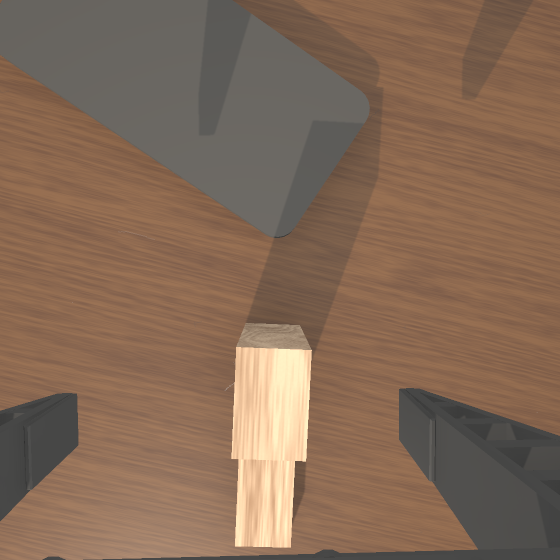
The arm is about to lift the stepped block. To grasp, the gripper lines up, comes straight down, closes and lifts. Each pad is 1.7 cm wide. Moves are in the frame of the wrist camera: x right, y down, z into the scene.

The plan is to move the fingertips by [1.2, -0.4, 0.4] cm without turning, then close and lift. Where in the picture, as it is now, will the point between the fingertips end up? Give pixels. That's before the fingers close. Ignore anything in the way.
[276, 400]

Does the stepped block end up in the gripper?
No.
